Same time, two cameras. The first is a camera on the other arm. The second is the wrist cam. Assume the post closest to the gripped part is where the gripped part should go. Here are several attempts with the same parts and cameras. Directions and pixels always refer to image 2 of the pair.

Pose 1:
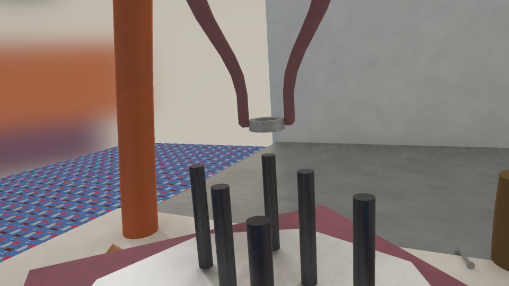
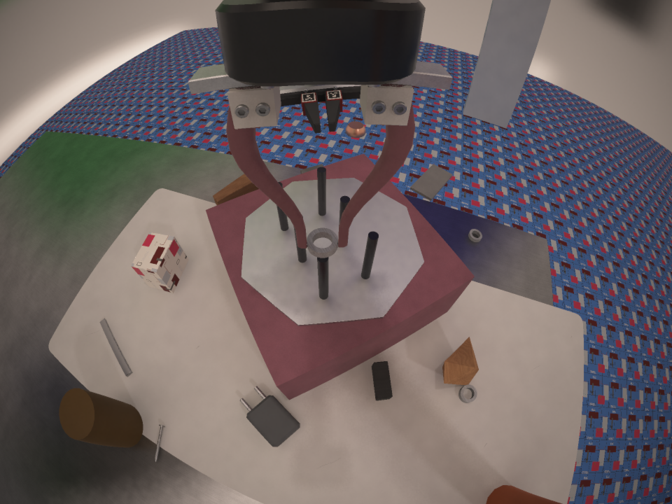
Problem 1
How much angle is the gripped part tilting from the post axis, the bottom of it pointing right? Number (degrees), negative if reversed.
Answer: 0
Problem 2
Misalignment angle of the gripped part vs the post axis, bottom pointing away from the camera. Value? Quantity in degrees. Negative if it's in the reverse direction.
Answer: 0
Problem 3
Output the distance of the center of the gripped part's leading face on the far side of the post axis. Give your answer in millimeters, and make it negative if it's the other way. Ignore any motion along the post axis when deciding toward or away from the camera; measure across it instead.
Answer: 0.0
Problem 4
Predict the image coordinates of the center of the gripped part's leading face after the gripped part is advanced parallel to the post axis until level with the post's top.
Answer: (322, 257)

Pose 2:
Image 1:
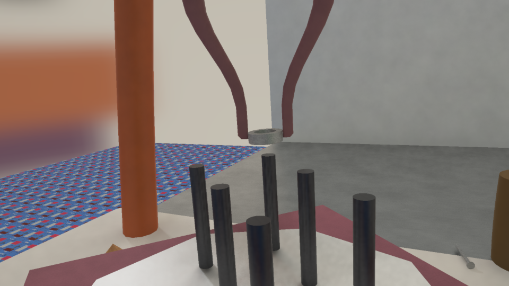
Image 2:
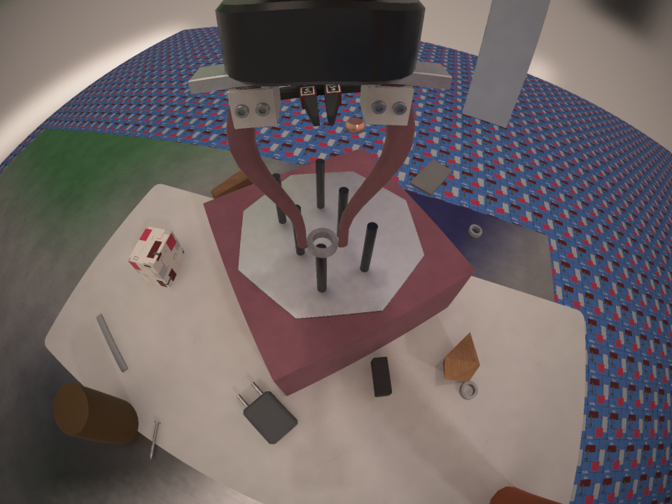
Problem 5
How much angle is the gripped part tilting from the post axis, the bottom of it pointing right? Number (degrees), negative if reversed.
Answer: -2
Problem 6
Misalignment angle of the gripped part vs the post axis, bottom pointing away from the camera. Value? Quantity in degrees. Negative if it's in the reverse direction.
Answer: 0
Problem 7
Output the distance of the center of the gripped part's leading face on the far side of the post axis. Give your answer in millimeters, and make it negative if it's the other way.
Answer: -2.8
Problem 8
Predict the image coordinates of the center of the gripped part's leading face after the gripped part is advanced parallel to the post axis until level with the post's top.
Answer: (322, 251)

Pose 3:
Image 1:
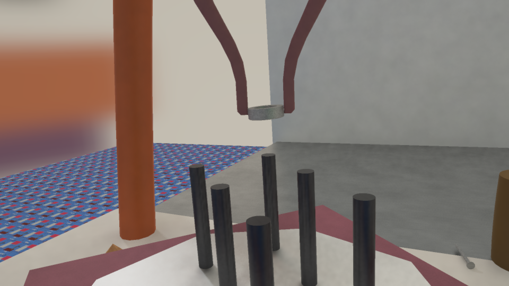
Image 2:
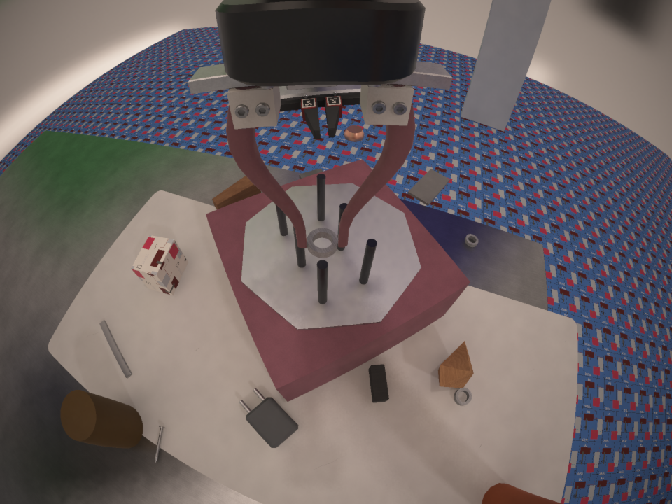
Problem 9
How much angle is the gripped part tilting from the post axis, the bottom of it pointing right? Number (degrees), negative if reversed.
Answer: -2
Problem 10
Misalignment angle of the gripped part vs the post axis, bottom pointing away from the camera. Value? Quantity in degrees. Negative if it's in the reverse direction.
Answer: 0
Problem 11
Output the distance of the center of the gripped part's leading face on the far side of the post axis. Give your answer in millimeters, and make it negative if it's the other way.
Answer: 1.0
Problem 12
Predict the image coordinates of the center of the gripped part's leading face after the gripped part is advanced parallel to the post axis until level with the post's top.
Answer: (322, 263)

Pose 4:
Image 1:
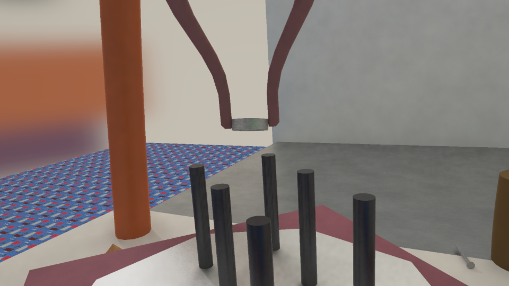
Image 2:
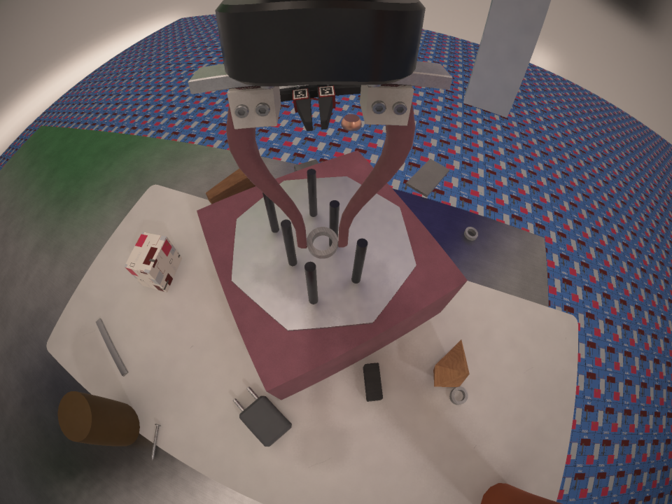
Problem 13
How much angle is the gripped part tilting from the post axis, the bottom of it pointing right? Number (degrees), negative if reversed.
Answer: 3
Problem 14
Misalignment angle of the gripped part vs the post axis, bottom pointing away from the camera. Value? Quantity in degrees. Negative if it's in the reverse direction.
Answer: 11
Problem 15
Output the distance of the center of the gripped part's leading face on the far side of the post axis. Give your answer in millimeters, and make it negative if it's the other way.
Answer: 6.8
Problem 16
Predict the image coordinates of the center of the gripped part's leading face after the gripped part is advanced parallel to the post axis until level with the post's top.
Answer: (322, 257)
